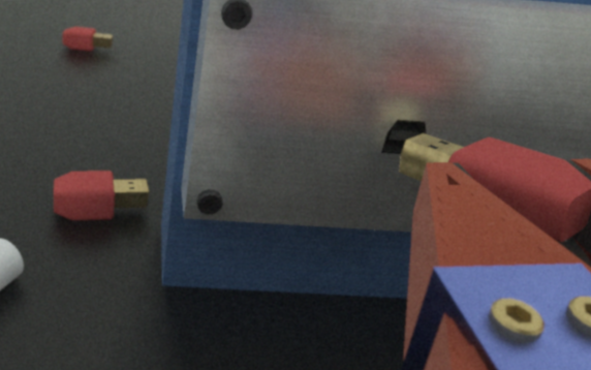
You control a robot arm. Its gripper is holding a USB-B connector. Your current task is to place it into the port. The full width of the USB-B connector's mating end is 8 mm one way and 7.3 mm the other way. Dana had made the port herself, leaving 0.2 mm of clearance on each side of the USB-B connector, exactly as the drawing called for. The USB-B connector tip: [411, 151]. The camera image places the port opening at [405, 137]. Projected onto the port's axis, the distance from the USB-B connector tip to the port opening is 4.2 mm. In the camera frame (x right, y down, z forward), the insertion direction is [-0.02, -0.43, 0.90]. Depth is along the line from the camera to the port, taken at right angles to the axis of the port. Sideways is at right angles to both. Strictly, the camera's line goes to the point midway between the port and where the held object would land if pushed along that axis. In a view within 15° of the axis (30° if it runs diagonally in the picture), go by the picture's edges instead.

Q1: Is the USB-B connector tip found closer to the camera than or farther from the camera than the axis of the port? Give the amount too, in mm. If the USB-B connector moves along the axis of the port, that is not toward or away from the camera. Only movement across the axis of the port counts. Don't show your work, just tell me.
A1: 1 mm farther
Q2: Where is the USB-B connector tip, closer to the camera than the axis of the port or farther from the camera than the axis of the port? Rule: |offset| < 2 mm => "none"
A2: none
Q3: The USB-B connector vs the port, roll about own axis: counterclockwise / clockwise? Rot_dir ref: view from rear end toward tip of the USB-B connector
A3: counterclockwise
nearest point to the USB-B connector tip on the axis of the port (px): [414, 146]
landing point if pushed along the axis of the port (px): [403, 142]
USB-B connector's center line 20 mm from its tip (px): [507, 187]
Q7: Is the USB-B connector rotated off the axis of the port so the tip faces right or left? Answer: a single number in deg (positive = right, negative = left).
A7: -23
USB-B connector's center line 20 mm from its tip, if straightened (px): [460, 202]
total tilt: 30 degrees
